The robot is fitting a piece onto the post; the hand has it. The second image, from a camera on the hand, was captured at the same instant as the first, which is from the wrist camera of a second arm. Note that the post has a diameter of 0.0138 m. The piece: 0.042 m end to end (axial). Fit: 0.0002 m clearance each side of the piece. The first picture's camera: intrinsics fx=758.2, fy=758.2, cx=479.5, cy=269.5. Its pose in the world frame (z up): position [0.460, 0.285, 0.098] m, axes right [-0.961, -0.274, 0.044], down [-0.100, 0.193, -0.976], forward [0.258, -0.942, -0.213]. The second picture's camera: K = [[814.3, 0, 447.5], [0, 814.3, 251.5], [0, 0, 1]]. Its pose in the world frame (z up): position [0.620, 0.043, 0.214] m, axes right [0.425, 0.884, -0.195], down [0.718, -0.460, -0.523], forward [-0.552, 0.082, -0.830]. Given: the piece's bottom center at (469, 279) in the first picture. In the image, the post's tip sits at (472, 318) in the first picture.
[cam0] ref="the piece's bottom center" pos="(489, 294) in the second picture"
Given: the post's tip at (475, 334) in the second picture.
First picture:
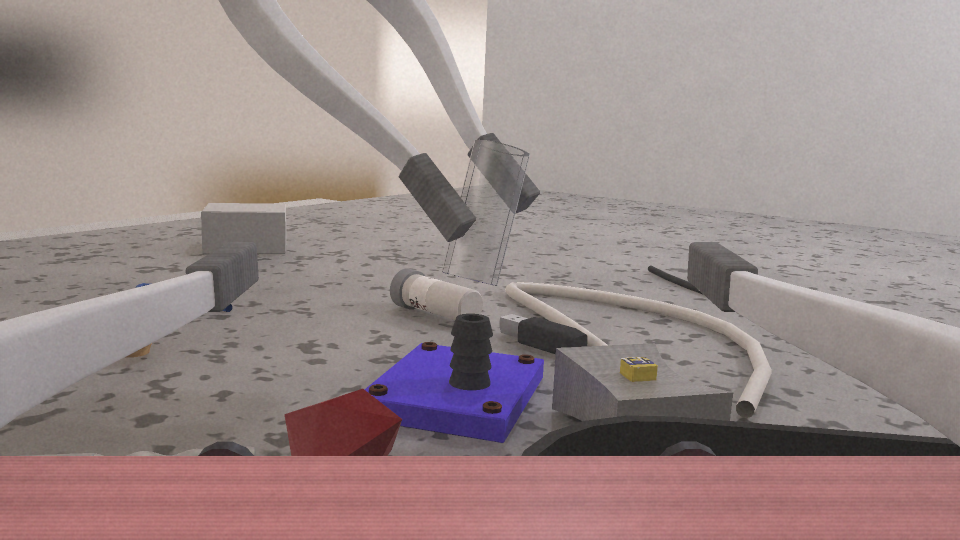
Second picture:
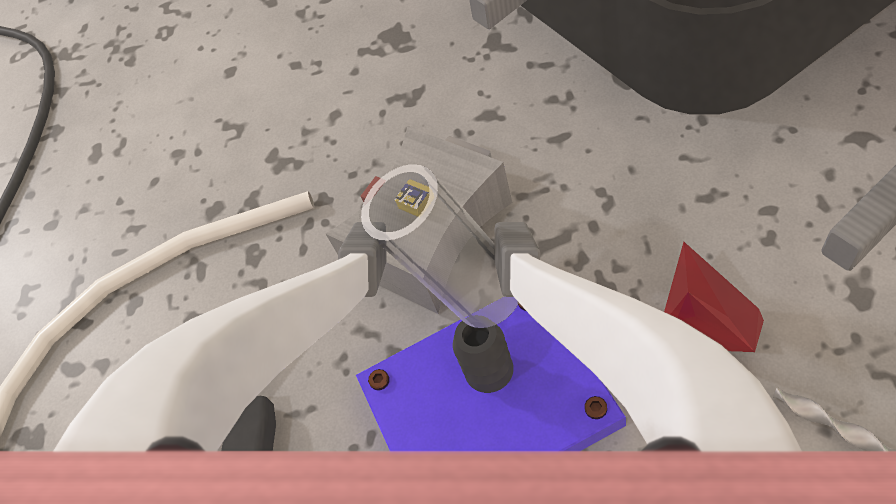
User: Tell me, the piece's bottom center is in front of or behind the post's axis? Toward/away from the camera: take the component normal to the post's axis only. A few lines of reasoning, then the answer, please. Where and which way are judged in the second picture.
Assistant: The second picture: bottom at (489, 294), post at (475, 334)
The first picture: bottom at (469, 279), post at (472, 318)
Let g be the gap along the axis, d the offset away from the second picture's camera, and s the offset to the right in the second picture
s ≈ 6.4 mm
In the second picture it looks 7.7 mm out along the axis: 0.47 g + 0.88 d - 0.03 s = 7.7
In the first picture it looks 12.1 mm out along the axis: 0.96 g - 0.12 d - 0.25 s = 12.1
Solving: g = 14.4 mm, d = 1.3 mm
Answer: Behind
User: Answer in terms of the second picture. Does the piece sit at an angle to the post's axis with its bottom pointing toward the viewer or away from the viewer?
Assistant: Toward
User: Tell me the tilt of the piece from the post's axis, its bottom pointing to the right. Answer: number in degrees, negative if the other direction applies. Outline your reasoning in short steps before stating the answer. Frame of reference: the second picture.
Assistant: Bottom at (489, 294)
30 mm back along its center line: (428, 231)
If it were straight, that would be at (467, 225)
The difference has a component of 38.9 px to the left
At about 4.74 px/mm, that's 38.9 / 4.74 = 8.2 mm
Its upper end leans asin(8.2 / 30) = 16° that way, so its bottom points to the right
Answer: +16
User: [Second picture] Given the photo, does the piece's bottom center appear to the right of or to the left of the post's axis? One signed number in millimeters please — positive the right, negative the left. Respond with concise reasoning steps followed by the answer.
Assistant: Bottom at (489, 294), post at (475, 334)
Gap along the axis ≈ 14.4 mm
Pushed straight on, it lands at (497, 321)
Its miss has a component of 25.2 px to the right
Scale that way ≈ 3.94 px/mm
Offset = 25.2 / 3.94 = 6.4 mm
Answer: +6.4
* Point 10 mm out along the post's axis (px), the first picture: (474, 288)
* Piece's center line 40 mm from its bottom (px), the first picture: (500, 154)
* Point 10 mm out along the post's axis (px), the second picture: (468, 316)
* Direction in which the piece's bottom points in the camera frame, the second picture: [0.47, 0.48, 0.74]
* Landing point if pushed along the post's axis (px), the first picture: (467, 323)
